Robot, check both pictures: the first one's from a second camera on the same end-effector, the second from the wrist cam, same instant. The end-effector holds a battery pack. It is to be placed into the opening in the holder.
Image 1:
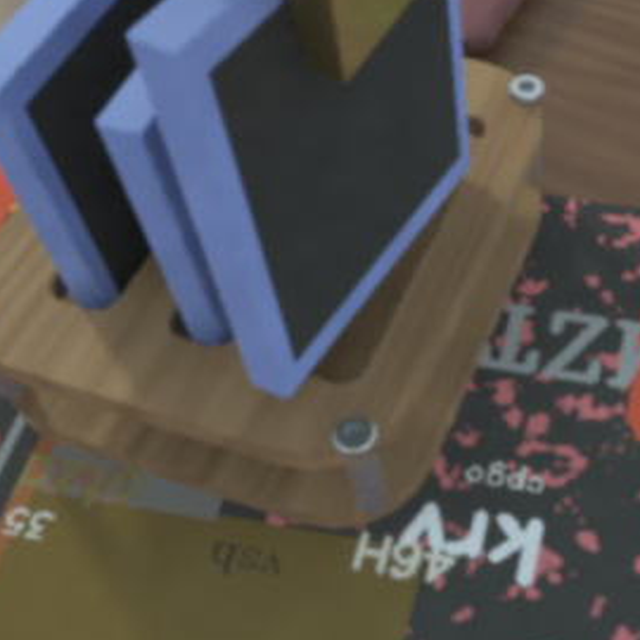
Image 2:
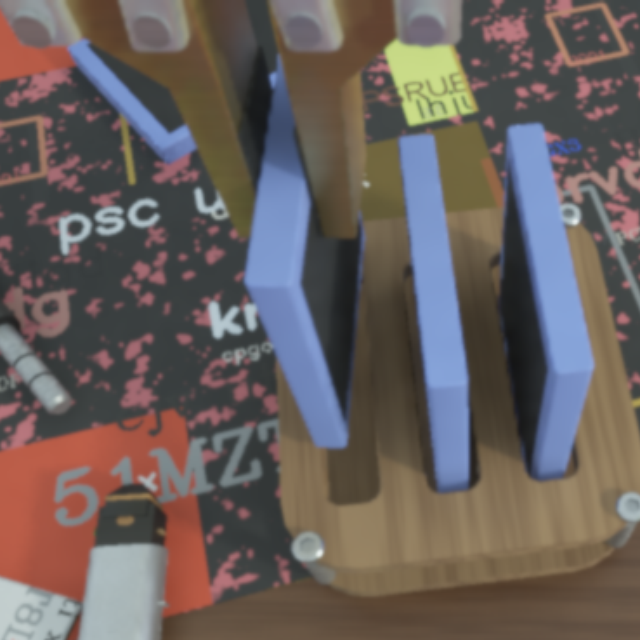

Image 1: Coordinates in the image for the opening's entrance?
(395, 233)

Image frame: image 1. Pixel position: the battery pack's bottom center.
(369, 265)

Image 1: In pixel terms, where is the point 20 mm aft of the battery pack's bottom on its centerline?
(352, 177)

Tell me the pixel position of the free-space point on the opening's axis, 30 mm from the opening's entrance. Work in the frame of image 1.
(373, 103)

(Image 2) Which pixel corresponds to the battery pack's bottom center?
(341, 335)

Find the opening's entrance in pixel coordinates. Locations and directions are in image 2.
(345, 378)

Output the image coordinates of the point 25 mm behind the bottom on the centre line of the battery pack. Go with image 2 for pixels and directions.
(325, 274)

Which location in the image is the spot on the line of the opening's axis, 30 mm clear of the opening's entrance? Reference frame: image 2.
(323, 306)

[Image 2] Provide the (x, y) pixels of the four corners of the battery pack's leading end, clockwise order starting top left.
(336, 234), (365, 234), (346, 448), (314, 447)

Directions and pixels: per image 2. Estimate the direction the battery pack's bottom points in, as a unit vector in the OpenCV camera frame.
[-0.01, 0.39, 0.92]

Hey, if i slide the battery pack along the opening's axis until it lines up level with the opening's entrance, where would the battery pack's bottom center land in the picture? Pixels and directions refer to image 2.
(343, 341)

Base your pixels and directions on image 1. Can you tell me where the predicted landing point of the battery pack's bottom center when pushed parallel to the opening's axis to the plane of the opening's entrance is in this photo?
(371, 276)

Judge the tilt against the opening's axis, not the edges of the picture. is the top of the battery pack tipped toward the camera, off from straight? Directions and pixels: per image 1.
no

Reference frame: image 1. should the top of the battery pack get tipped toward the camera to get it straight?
yes

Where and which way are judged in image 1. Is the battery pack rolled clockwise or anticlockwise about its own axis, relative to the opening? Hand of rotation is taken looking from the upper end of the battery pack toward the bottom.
Clockwise

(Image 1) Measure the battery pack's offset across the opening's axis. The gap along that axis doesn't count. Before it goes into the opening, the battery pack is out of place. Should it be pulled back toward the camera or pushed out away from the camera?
Pushed out

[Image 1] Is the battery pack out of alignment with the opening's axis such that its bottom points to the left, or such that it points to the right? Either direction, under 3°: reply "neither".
neither

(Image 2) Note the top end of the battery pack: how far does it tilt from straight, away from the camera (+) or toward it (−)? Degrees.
-2.1°

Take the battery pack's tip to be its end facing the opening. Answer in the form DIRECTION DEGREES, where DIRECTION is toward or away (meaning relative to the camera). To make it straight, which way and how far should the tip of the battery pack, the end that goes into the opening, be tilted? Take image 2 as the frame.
toward 2.1
